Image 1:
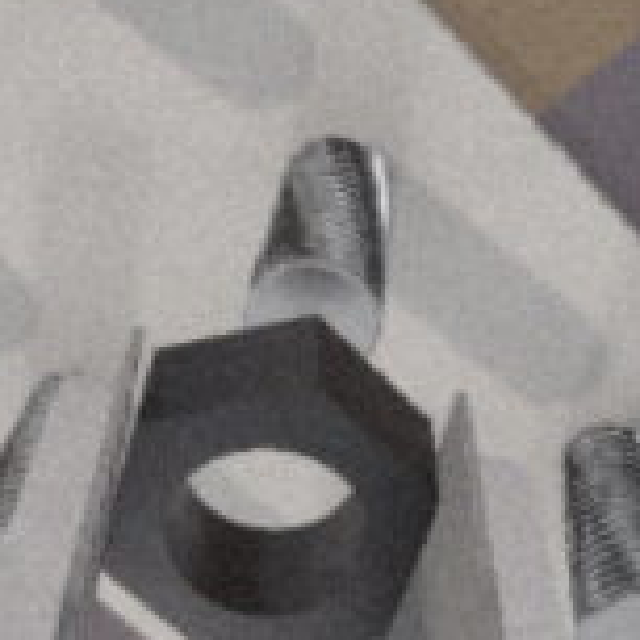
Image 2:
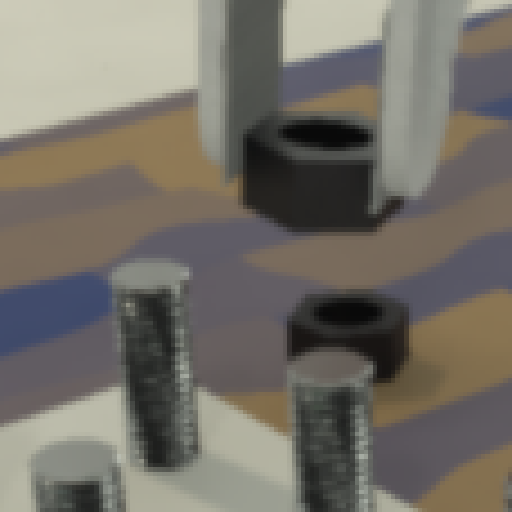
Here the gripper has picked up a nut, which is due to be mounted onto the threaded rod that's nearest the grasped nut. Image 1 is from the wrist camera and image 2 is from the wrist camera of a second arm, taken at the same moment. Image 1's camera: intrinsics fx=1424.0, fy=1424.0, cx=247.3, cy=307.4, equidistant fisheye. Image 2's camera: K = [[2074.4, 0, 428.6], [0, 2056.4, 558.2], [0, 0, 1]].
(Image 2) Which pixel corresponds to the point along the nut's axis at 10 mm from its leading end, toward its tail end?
x=326, y=136

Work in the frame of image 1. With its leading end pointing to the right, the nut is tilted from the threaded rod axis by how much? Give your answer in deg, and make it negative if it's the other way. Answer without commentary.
-5

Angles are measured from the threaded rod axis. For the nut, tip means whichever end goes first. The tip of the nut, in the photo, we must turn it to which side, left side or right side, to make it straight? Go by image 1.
right

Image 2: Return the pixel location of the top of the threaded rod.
x=329, y=365

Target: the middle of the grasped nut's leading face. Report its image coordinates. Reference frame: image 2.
x=322, y=207

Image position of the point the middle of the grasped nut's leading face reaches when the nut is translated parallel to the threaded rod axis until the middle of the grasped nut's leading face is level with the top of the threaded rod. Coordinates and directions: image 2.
x=327, y=360

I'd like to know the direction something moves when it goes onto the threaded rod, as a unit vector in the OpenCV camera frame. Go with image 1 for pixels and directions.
[0.13, -0.44, 0.89]

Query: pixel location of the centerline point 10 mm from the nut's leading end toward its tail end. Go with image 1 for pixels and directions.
x=266, y=535

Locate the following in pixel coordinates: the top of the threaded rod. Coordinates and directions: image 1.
x=310, y=326

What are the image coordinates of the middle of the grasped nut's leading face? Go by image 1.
x=272, y=451

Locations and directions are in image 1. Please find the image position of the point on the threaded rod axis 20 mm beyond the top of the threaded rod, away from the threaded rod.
x=283, y=453

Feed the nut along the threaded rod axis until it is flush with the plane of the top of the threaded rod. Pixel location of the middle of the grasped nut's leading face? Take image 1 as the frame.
x=305, y=305

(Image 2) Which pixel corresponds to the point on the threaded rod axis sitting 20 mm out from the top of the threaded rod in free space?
x=325, y=231

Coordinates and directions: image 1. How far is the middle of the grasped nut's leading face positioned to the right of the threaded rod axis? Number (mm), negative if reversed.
-0.8

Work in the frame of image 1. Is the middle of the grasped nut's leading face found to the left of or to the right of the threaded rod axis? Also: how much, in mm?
Left, 0.8 mm

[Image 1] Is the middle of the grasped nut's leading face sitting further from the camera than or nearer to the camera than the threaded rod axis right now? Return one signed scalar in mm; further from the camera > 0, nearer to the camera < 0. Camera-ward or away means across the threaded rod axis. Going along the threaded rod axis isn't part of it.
-1.8

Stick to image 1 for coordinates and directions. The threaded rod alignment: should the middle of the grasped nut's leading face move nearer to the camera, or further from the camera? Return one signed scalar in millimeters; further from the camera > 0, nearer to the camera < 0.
+1.8
